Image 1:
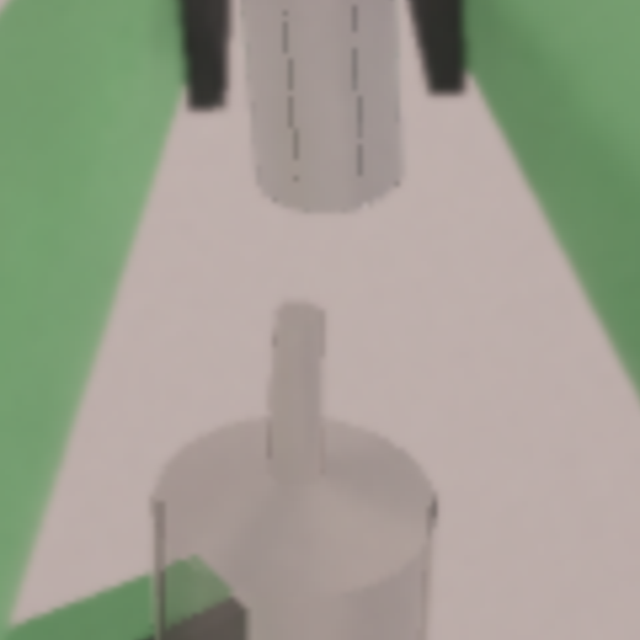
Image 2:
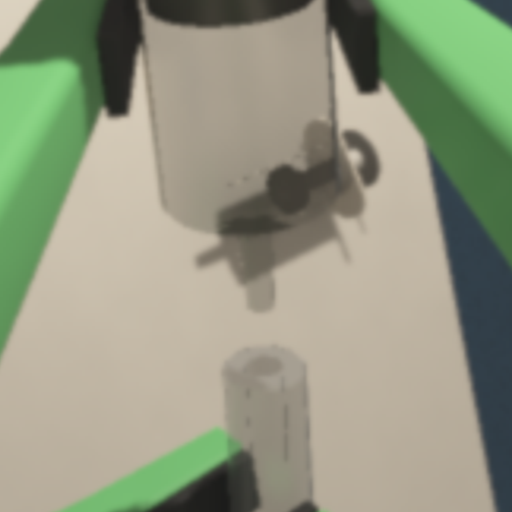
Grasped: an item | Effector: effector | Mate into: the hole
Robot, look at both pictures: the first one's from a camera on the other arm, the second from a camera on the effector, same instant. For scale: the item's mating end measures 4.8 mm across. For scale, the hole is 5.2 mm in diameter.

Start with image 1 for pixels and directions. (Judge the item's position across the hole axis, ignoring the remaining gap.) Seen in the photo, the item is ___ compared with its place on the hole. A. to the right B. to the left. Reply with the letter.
B

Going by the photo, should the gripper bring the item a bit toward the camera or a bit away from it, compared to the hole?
A bit away from the camera, 2.3 mm.

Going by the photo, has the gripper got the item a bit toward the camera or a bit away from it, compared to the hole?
A bit toward the camera, 2.3 mm.

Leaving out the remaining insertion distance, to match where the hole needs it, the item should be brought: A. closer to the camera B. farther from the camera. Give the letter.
B

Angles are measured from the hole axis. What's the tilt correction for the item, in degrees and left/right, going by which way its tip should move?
5° left

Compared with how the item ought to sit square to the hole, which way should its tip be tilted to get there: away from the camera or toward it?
Toward it

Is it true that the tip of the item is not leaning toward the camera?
Yes

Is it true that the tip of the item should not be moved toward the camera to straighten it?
No
